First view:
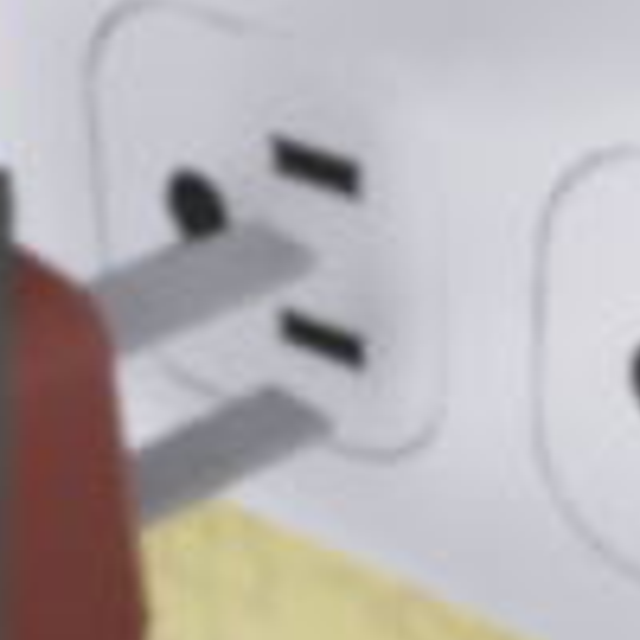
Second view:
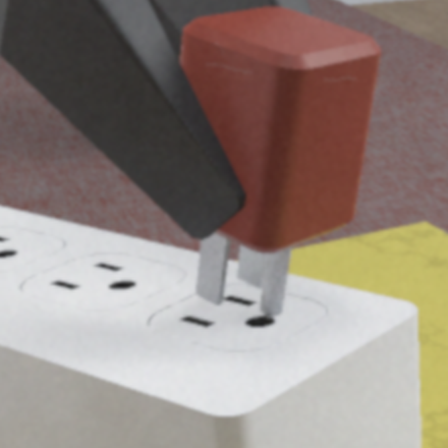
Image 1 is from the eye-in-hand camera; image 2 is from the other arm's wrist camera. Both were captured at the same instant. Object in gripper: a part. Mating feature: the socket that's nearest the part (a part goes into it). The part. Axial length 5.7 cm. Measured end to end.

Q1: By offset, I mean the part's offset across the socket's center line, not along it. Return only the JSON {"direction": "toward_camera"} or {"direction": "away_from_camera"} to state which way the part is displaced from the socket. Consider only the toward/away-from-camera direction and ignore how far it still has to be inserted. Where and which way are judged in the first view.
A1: {"direction": "away_from_camera"}
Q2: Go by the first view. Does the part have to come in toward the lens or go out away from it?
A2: in
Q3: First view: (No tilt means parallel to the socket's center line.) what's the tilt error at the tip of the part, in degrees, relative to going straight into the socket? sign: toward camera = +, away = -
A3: +10.9°
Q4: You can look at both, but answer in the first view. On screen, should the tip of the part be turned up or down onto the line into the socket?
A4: up
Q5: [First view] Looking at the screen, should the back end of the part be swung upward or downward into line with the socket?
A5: downward
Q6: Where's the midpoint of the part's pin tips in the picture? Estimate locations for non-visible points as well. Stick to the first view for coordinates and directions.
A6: (252, 298)
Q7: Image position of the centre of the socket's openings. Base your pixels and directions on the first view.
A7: (260, 233)
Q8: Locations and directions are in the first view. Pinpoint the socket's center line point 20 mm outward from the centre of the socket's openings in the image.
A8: (42, 348)
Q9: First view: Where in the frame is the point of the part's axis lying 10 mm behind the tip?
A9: (130, 353)
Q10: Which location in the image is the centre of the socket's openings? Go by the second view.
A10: (237, 315)
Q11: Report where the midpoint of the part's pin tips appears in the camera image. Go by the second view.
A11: (248, 301)
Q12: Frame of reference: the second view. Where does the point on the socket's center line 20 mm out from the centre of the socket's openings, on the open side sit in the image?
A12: (230, 221)
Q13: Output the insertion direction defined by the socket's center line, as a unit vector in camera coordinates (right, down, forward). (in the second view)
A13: [0.05, 0.95, 0.32]
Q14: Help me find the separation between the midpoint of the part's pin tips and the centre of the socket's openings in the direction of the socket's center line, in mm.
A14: 1.7
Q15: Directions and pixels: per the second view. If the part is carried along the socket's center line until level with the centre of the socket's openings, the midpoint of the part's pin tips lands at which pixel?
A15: (249, 308)
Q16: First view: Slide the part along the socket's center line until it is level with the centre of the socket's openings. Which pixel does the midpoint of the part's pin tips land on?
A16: (268, 289)
